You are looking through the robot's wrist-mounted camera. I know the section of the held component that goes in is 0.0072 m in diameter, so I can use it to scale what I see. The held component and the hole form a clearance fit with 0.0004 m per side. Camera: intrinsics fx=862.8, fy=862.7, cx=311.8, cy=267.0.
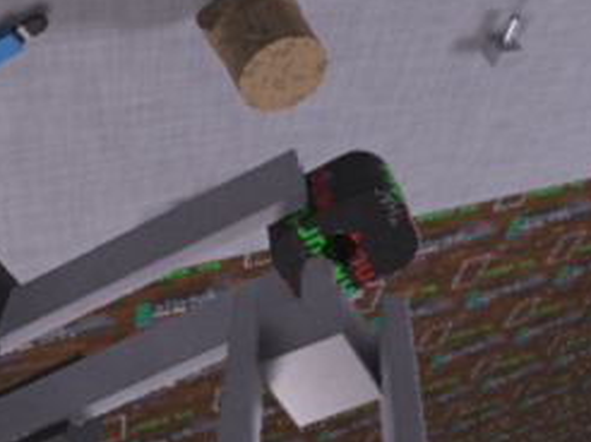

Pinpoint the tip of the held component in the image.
x=319, y=270

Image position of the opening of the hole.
x=339, y=250

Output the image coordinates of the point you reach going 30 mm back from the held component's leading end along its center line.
x=319, y=368

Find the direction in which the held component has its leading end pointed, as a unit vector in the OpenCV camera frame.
[0.00, -0.60, 0.80]

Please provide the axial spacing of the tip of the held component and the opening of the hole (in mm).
11.7 mm

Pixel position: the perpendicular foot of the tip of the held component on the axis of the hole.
x=347, y=278

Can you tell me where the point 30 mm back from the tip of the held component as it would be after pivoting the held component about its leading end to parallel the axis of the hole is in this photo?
x=339, y=359

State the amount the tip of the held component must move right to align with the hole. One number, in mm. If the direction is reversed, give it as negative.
+5.5

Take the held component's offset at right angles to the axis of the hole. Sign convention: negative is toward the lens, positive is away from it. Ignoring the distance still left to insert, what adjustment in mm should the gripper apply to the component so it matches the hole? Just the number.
3.8

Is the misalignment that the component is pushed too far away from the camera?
No

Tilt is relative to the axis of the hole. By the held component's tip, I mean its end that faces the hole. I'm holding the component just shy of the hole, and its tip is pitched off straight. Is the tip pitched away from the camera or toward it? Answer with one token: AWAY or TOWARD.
TOWARD

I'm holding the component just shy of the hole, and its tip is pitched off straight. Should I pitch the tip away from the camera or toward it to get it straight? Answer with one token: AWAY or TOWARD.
AWAY

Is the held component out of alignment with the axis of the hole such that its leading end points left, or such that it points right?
right

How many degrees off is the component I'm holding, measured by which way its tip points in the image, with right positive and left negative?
7°
